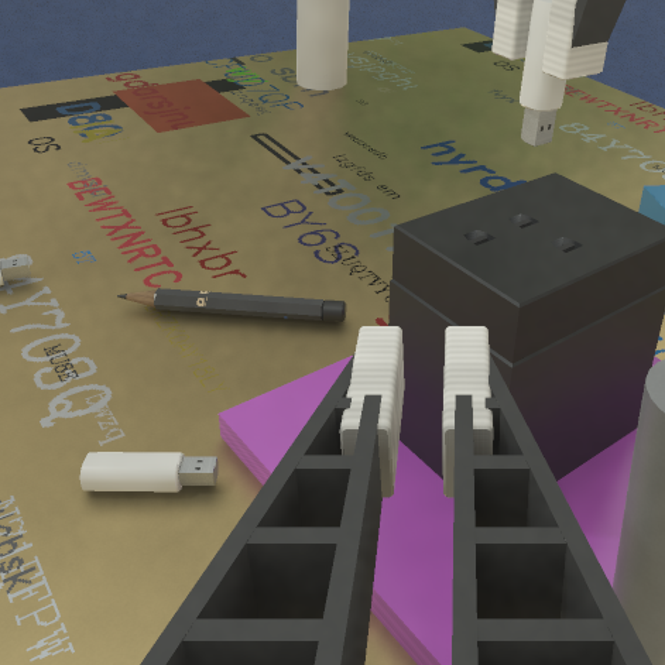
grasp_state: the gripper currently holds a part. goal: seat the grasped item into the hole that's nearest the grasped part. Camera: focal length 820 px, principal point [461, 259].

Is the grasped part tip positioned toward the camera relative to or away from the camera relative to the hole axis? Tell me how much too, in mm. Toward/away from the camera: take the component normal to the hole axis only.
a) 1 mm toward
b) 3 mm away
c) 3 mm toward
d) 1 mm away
b
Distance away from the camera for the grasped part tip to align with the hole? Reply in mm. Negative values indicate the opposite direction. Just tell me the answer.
-3
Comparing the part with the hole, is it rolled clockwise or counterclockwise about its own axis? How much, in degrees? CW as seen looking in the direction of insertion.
1° counterclockwise
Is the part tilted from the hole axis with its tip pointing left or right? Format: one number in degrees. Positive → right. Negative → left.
-2
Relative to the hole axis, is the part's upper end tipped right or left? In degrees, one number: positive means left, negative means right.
-2
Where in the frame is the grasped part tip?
[534, 140]
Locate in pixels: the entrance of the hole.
[522, 220]
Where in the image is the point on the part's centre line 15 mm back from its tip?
[541, 95]
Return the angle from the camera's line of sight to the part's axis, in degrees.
69
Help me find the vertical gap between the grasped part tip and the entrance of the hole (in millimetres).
28
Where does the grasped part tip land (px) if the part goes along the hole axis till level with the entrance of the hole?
[525, 217]
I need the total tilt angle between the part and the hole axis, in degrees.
2
